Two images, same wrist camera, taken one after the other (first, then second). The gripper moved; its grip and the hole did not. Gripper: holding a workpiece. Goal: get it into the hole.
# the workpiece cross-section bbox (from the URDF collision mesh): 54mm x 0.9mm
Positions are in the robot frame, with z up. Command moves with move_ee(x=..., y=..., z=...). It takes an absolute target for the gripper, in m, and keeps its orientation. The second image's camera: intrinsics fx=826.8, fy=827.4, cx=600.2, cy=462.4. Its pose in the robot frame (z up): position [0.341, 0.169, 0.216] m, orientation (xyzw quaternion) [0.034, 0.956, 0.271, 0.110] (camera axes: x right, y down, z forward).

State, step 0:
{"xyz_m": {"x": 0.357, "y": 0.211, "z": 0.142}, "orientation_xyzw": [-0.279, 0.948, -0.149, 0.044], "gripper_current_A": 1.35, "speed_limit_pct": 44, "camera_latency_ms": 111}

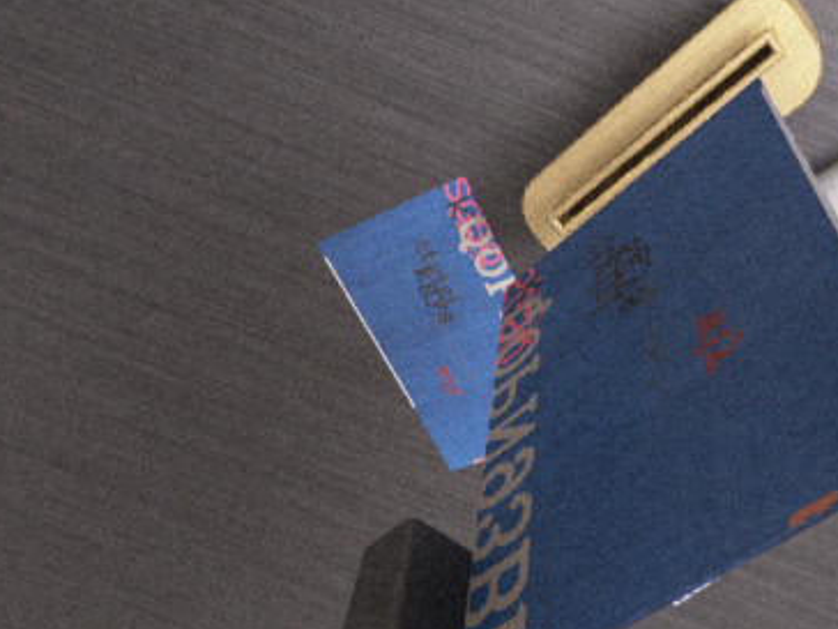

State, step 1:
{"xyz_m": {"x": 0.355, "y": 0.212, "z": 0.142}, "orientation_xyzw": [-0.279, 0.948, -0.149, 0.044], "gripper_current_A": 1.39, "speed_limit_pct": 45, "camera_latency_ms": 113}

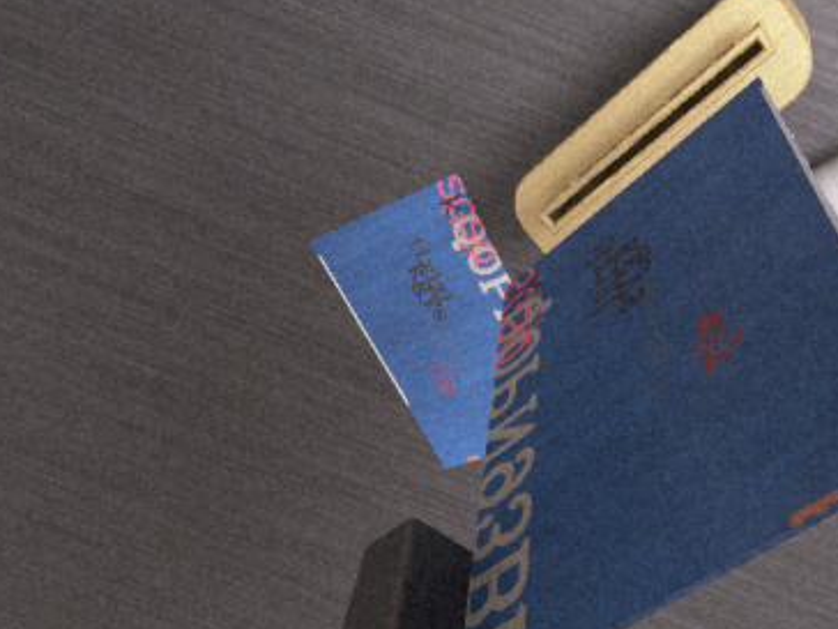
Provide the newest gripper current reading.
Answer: 1.39 A
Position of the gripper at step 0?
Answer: {"x": 0.357, "y": 0.211, "z": 0.142}
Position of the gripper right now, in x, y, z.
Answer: {"x": 0.355, "y": 0.212, "z": 0.142}
